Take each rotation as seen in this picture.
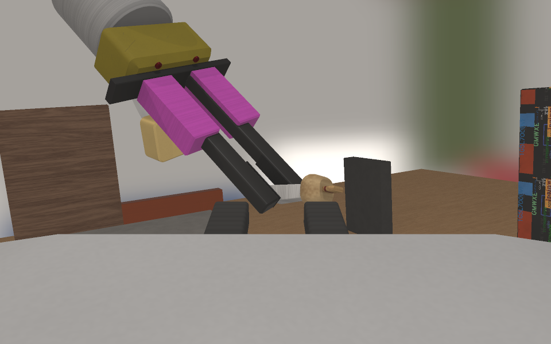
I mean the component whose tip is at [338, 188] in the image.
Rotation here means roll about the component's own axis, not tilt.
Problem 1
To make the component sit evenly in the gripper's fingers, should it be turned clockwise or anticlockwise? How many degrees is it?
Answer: Anticlockwise, 29°
